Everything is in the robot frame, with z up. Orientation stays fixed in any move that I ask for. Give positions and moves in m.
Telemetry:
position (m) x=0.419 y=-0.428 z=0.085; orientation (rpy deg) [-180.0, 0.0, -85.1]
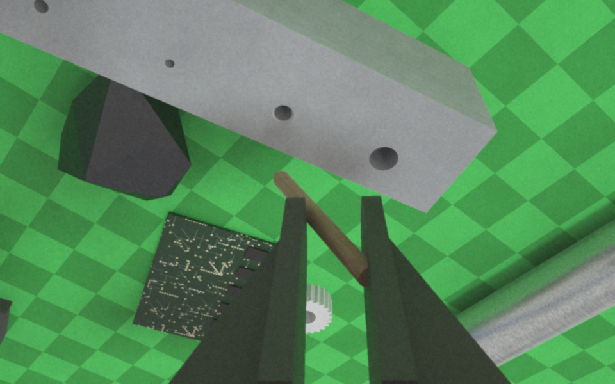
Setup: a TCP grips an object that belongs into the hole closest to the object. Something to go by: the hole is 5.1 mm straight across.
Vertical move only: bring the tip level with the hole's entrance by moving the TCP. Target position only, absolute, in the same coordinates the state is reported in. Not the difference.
x=0.419 y=-0.428 z=0.061
